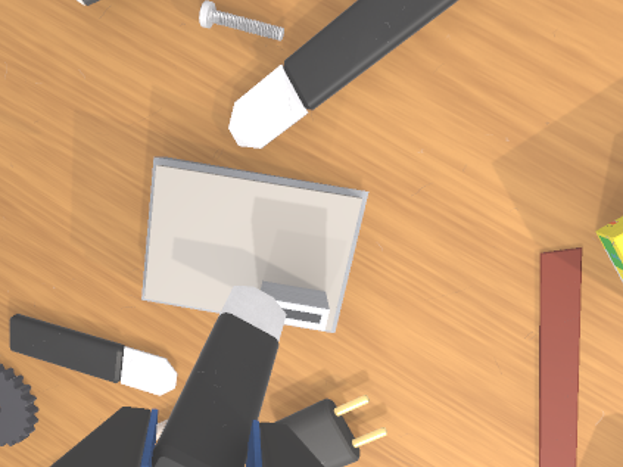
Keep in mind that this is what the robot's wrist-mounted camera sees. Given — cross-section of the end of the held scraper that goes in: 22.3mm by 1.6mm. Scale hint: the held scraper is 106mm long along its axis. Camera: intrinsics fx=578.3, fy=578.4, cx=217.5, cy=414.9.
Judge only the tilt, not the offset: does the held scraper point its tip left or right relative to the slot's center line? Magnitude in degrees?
right, 6 degrees
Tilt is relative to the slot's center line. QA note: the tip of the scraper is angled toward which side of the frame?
Right
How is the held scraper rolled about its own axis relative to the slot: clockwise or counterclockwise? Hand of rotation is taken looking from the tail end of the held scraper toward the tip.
clockwise
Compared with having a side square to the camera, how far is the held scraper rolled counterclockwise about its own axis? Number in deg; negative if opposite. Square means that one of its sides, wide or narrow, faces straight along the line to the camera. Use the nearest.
-8
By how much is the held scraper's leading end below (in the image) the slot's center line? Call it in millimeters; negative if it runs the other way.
-13
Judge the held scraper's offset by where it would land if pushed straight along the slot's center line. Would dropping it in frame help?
Yes
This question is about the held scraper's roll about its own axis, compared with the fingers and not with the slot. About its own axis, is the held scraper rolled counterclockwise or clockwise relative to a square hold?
clockwise
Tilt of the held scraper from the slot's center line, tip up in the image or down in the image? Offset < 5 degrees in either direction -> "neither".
up
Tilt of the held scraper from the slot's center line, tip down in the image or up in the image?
up
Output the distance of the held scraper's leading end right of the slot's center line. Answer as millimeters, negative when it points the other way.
-12
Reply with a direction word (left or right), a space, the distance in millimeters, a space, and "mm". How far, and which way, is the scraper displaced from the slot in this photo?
left 12 mm
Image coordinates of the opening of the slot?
(291, 314)
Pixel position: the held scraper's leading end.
(262, 292)
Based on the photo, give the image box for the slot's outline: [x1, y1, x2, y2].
[262, 304, 321, 323]
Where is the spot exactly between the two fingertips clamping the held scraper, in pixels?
(203, 433)
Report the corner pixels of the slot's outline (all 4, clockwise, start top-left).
(263, 304), (321, 314), (319, 323), (262, 313)
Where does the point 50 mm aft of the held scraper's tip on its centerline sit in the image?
(237, 359)
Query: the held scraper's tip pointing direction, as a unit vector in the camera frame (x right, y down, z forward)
[0.22, -0.59, 0.78]
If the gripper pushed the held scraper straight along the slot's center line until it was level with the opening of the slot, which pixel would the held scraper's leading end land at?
(265, 281)
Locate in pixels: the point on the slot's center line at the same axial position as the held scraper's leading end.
(291, 327)
